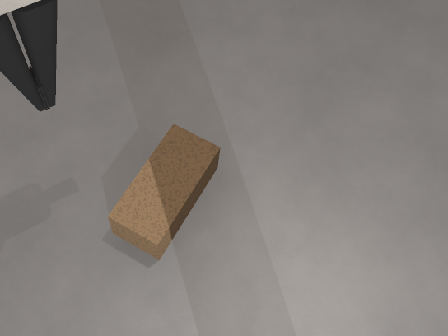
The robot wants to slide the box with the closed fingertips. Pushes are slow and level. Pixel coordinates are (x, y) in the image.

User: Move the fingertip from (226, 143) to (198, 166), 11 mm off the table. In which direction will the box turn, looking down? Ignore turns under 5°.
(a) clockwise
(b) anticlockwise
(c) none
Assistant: c
